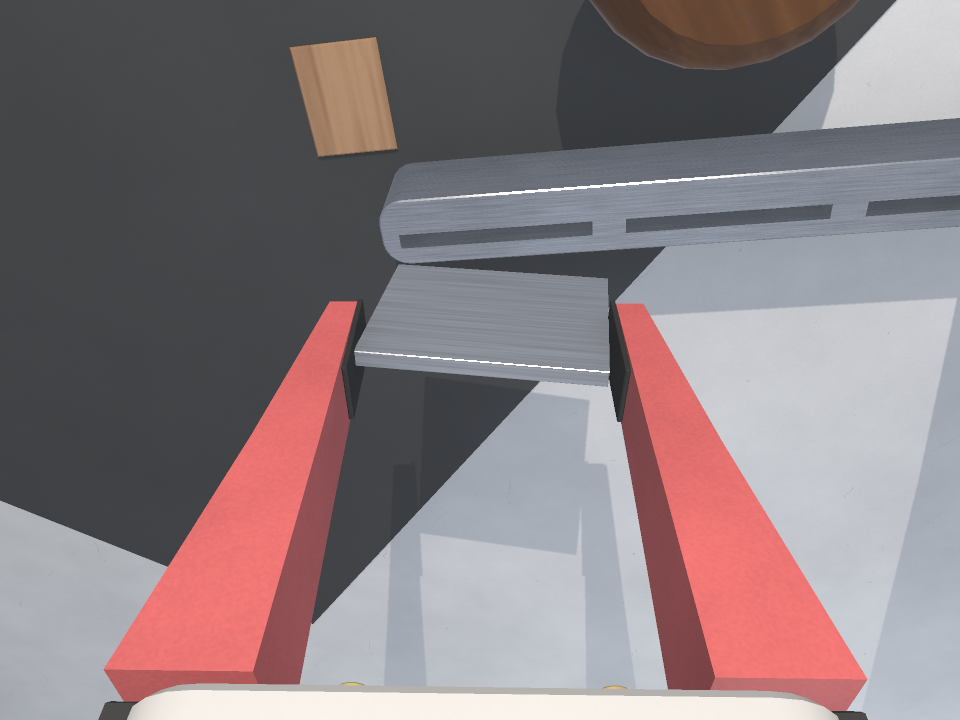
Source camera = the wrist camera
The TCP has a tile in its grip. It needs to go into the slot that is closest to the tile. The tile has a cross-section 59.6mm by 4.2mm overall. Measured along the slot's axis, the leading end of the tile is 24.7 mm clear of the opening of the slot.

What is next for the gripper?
Tilt the tile's back end 5.0° right and 3.8° farther from the camera, pivoting on its leading end. Roll it 6.1° counterclockwise, as seen from its back end. Shift the tile 2.8 mm left. Then push it straight in.

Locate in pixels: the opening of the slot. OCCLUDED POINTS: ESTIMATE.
(494,235)

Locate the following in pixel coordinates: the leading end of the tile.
(501,277)

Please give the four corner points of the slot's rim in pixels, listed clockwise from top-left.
(398,235), (592,221), (592,235), (401,248)

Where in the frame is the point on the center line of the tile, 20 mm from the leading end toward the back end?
(493,311)

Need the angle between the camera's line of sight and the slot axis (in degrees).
27.5

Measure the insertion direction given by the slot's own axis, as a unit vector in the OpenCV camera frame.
[0.05, -0.61, 0.79]

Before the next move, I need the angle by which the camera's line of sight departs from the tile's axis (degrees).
27.3

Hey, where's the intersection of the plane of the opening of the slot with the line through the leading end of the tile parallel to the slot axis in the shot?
(503,236)
